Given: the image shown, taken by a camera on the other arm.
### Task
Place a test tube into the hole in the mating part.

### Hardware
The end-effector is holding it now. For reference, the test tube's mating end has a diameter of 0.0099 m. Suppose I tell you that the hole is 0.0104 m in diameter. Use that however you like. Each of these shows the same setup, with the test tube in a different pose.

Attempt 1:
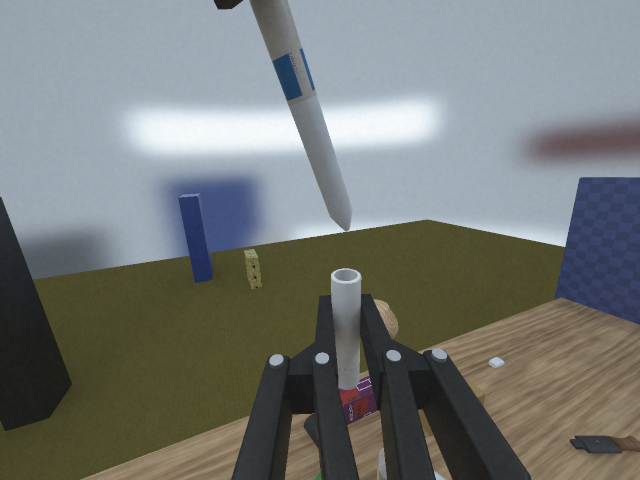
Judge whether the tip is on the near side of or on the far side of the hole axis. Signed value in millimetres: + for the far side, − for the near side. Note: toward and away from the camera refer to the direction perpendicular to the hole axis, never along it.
+5.2
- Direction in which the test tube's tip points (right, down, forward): [0.33, 0.78, 0.52]

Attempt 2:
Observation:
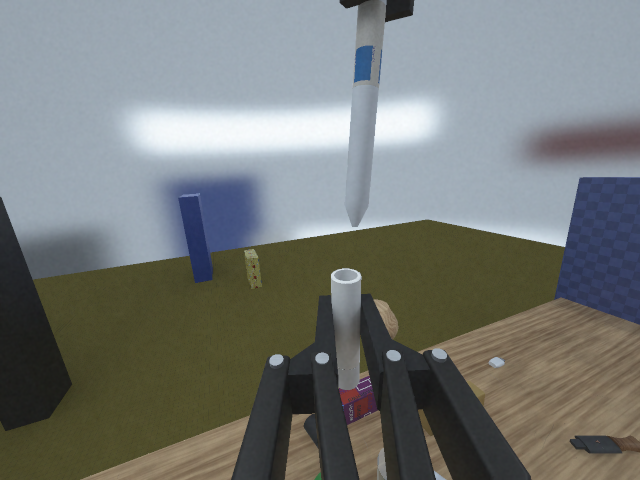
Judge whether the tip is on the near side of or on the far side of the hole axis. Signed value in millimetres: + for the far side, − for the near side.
+2.9
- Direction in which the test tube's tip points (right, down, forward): [-0.05, 0.98, 0.21]

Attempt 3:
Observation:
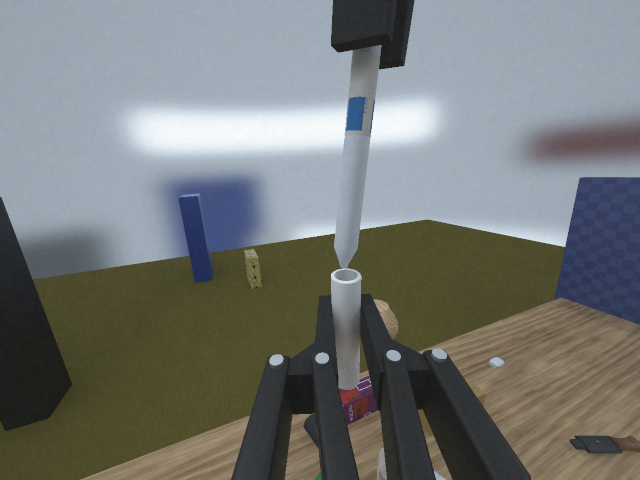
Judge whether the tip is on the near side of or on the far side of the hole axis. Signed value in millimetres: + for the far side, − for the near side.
-2.1
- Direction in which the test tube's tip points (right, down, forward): [-0.08, 0.97, 0.23]

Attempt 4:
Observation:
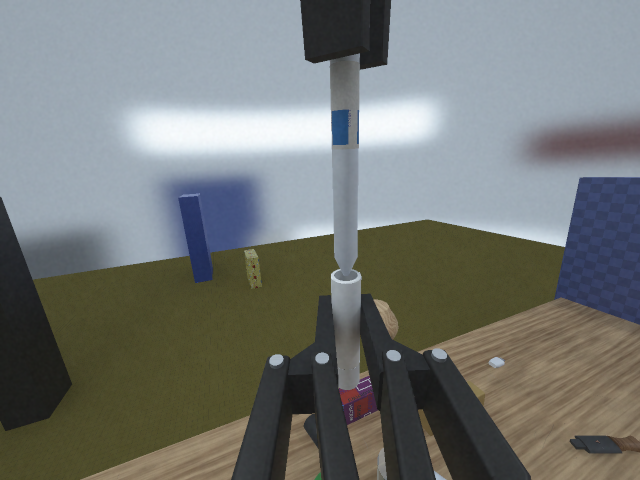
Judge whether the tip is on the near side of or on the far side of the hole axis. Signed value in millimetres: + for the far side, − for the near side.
0.0
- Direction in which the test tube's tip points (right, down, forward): [0.04, 0.93, 0.35]
